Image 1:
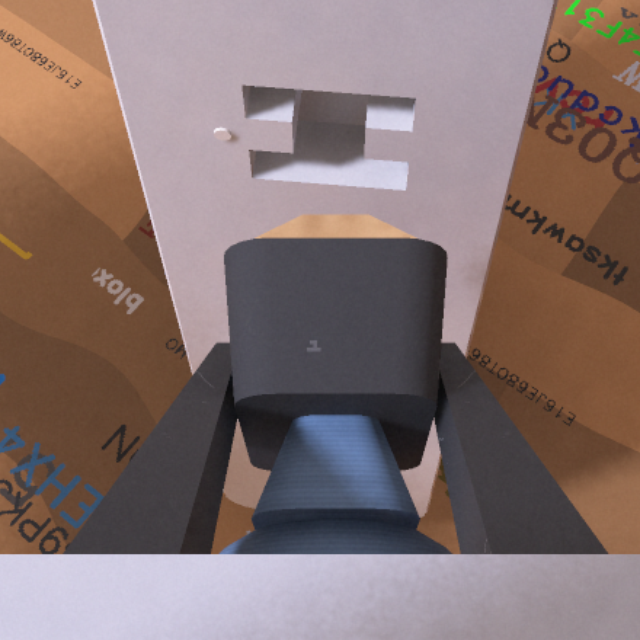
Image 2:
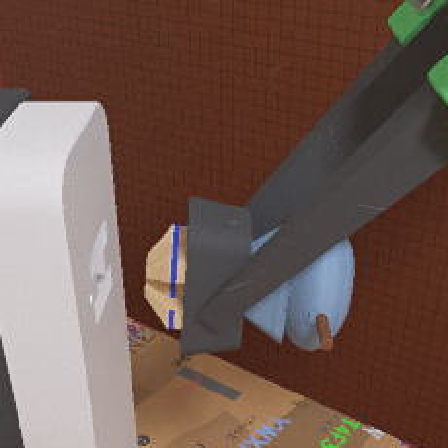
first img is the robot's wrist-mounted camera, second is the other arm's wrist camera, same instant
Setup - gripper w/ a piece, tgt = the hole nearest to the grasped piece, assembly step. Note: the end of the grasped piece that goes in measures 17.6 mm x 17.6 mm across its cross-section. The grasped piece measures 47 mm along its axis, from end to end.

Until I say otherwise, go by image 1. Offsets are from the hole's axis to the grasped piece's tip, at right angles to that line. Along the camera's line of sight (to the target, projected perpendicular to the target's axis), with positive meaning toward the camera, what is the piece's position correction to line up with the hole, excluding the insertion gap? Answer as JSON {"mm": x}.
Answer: {"mm": 1.5}
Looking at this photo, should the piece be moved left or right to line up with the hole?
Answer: It should be moved left.
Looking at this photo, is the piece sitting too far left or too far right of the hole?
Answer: It's sitting too far right.
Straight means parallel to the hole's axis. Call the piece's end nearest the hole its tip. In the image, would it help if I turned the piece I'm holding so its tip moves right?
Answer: Yes
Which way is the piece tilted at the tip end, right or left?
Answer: Left
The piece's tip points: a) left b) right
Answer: a
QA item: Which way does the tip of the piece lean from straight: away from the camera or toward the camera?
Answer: The tip leans 4.8° toward the camera.
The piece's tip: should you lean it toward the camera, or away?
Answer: away
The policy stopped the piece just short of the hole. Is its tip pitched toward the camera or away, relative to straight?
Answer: Its tip is pitched toward the camera.
